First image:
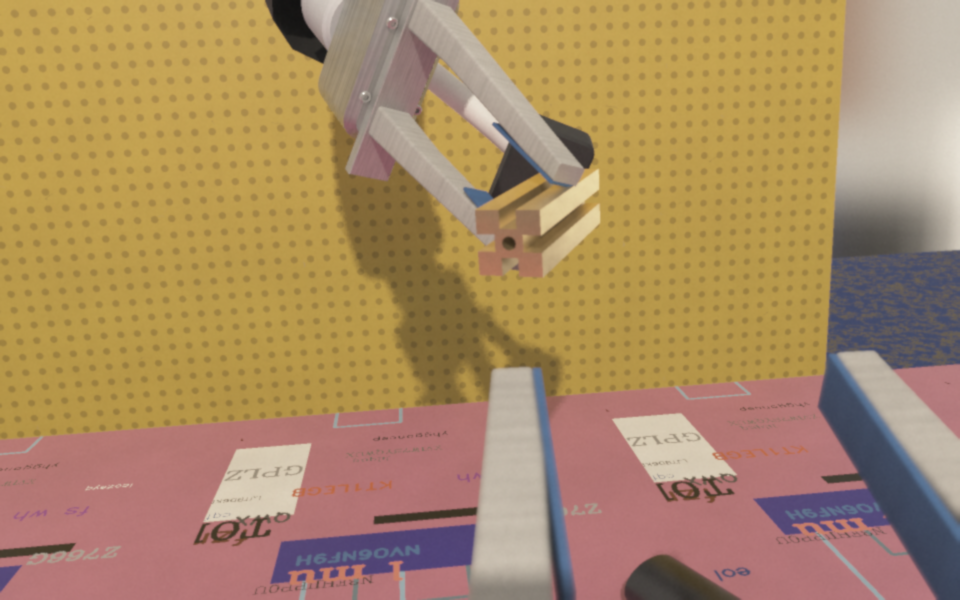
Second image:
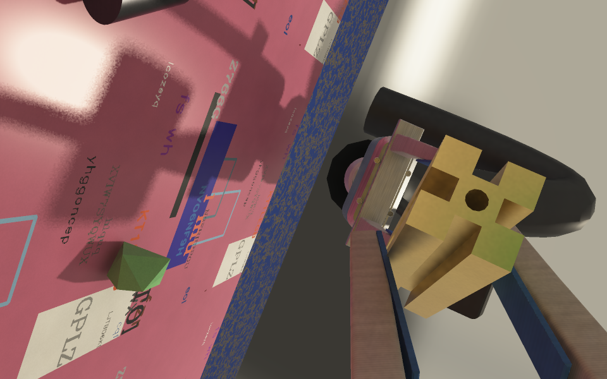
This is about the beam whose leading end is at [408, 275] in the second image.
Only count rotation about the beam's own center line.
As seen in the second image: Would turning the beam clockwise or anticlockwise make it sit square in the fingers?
Anticlockwise
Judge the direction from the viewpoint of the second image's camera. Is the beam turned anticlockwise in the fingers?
No
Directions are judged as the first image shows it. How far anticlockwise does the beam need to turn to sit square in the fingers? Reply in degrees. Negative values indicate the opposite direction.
-29
